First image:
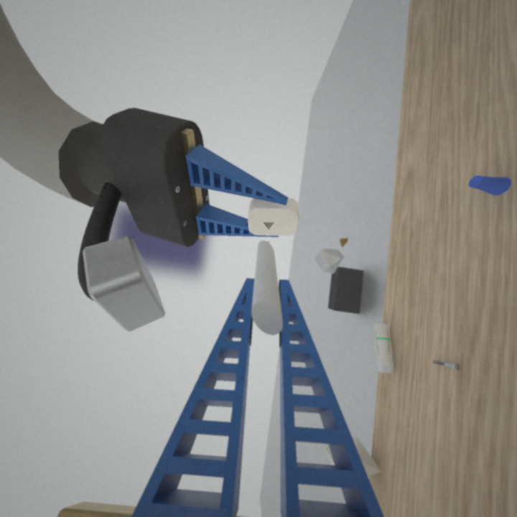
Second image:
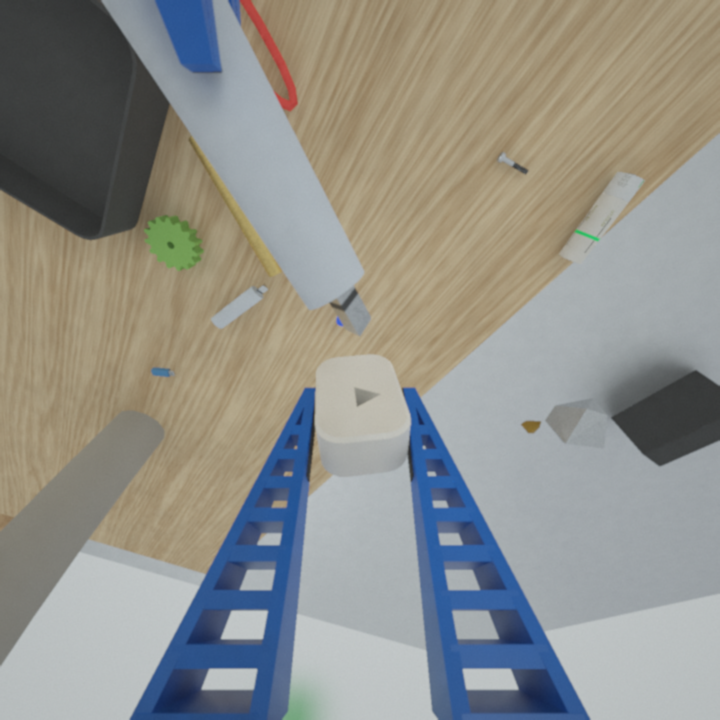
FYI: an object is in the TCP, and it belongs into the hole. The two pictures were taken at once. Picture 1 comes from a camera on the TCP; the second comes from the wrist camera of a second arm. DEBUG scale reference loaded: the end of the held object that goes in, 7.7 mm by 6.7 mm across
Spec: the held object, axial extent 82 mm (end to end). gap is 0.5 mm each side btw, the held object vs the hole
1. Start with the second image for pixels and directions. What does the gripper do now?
Tilt the object's tail end 25° right, pivoting on its tip. Twist it 26° clockwise, as seen from its tail end. Move the object 0.7 mm right and 1.4 mm to the far side. Then guide it straight in.
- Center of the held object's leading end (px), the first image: (266, 245)
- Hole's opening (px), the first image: (268, 224)
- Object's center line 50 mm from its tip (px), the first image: (266, 277)
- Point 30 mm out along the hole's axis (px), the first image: (267, 251)
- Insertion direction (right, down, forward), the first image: [0.06, -0.75, 0.66]
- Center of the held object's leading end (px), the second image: (359, 329)
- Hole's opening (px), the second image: (364, 395)
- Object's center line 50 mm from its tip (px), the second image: (227, 102)
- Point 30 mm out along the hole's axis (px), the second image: (361, 307)
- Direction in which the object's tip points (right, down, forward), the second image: [0.45, 0.72, 0.52]
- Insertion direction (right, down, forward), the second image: [0.03, 0.82, 0.57]
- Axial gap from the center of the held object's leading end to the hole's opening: 24.5 mm
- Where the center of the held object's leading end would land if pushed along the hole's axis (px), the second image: (361, 398)
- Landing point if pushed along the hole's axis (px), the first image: (267, 224)
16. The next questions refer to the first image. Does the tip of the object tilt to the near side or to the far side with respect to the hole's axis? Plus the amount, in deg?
Far side, 25°
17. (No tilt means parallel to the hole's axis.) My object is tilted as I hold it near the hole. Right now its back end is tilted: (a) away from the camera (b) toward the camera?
b
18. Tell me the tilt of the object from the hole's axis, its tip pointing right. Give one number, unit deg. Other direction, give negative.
-1
